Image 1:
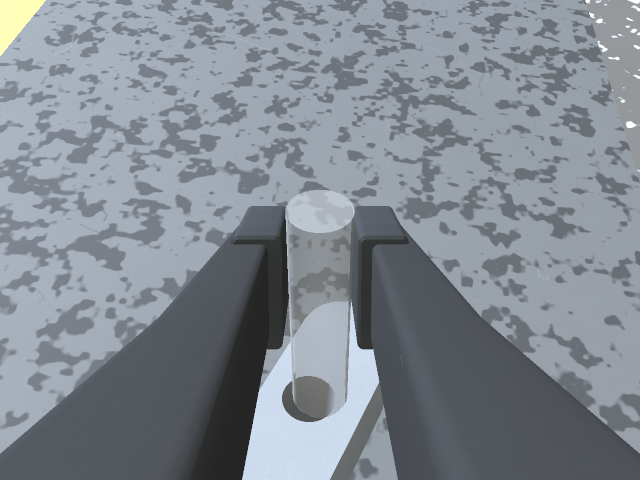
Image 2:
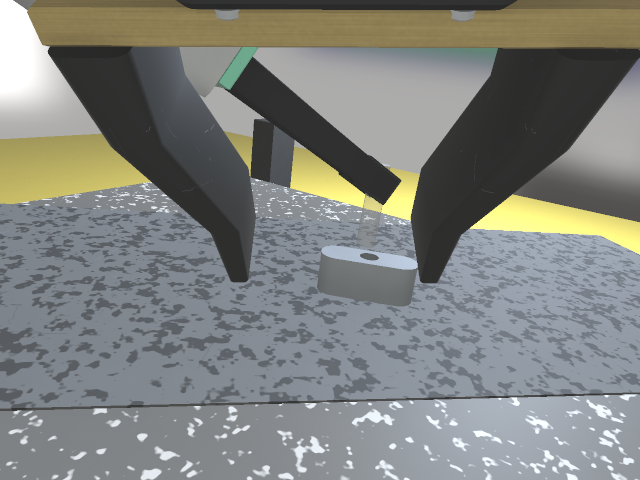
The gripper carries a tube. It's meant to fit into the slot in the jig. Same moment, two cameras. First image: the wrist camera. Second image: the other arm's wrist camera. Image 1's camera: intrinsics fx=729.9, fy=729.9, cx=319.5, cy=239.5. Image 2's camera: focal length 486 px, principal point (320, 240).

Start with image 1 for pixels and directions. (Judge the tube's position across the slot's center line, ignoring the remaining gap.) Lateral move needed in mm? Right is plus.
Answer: -3 mm
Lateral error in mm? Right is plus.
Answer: 3 mm
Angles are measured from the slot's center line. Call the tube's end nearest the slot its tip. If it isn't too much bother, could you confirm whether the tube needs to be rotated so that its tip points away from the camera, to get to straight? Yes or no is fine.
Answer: Yes
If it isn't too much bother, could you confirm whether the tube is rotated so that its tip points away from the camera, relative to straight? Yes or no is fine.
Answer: No
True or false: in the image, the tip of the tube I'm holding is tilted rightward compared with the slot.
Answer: True
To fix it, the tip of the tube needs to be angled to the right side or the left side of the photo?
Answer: It needs to be angled to the left side.
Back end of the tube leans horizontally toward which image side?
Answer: Left
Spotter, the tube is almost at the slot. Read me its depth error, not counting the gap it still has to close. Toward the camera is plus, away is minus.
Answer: +5 mm
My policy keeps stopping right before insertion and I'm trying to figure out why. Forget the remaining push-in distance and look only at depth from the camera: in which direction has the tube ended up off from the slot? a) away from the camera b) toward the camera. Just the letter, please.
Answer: b
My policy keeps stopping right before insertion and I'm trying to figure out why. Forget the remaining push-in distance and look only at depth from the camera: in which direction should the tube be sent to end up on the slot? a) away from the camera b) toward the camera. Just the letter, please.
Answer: a
